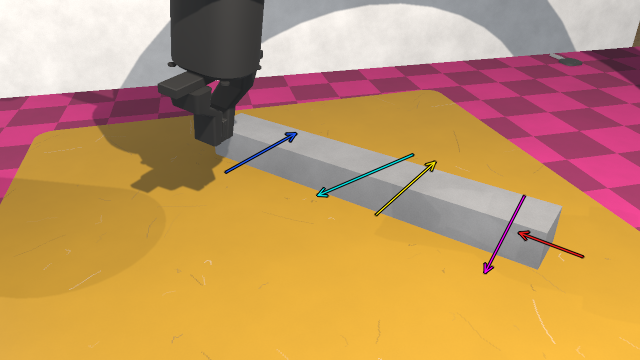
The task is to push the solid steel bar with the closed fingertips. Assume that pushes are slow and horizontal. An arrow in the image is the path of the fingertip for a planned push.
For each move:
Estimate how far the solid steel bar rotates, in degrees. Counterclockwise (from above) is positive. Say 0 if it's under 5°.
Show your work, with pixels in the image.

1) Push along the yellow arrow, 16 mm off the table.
Center of mass: [359, 175]
Path: [376, 214] to [434, 162]
Looking along the push, its line passes 39 mm right of the center of mass.
Pushing on the right turns it counterclockwise.
Answer: 30
